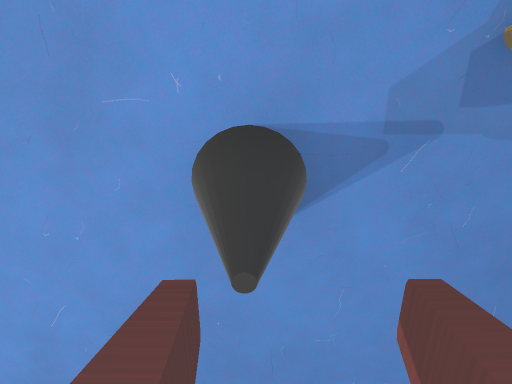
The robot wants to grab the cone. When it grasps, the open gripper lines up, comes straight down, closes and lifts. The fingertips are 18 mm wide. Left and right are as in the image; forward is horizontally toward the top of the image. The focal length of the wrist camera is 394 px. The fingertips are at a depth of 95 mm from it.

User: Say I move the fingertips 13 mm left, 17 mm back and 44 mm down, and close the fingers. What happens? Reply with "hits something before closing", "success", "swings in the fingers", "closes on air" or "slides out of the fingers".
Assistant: success

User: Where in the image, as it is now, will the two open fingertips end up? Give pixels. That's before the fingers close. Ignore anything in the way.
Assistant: (180, 260) and (316, 260)

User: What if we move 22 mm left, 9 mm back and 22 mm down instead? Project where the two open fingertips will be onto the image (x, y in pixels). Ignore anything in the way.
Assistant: (138, 283) and (300, 282)

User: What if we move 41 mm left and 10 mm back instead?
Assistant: (39, 339) and (232, 338)

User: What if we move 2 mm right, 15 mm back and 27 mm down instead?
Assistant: (217, 285) and (371, 284)
